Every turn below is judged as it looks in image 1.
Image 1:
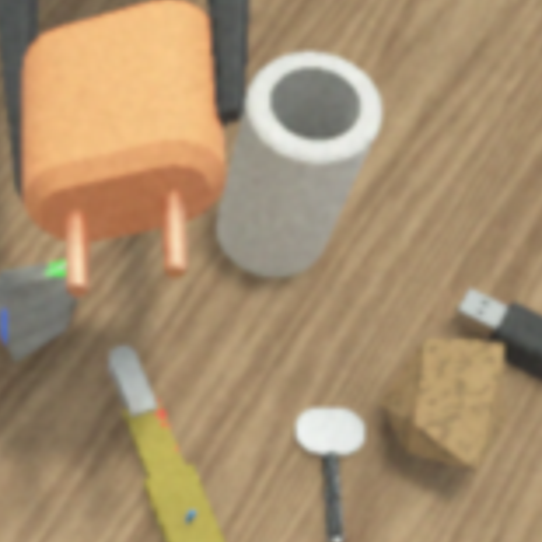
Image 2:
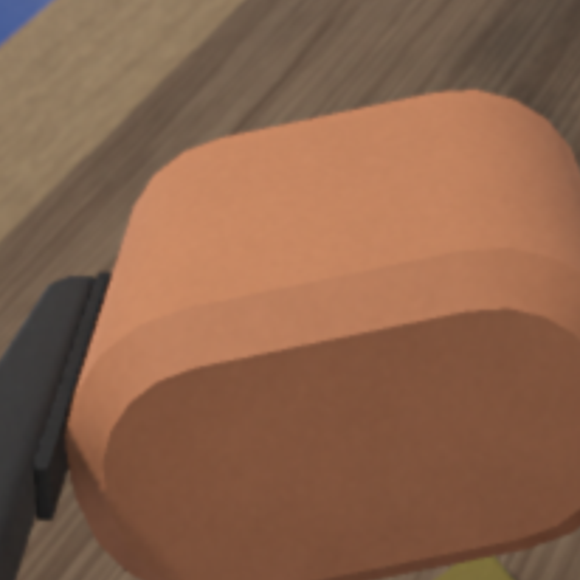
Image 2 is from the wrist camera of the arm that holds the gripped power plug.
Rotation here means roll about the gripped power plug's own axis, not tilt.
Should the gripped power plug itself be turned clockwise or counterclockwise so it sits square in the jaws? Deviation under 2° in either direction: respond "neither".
counterclockwise
